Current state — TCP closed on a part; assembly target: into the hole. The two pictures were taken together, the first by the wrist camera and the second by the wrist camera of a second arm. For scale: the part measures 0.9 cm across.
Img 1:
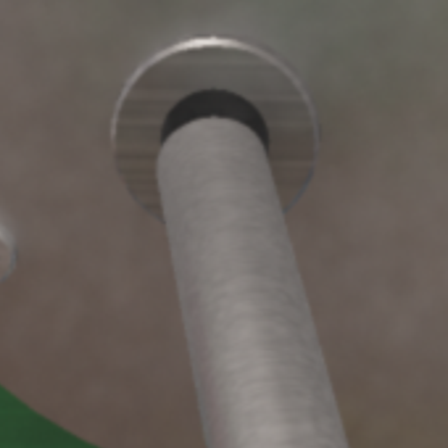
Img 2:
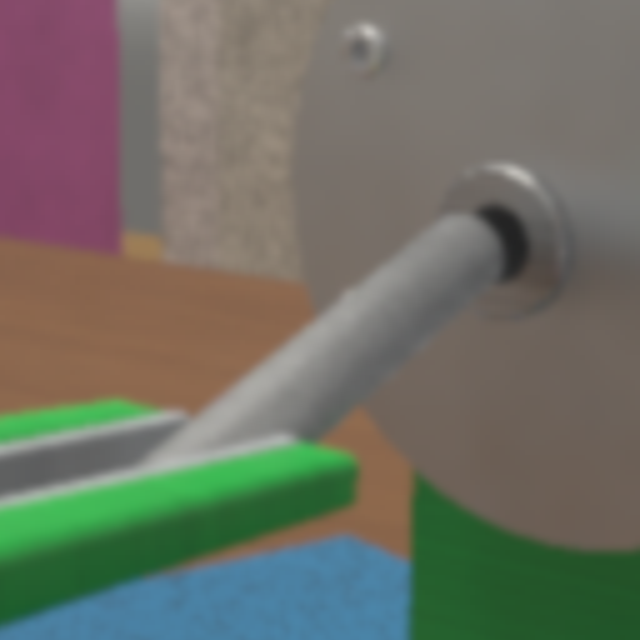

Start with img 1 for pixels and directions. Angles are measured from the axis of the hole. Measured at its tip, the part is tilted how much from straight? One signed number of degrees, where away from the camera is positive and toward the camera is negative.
-10°
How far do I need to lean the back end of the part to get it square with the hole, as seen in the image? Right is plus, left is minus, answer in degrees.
-12°
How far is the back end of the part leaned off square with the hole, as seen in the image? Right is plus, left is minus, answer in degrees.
12°
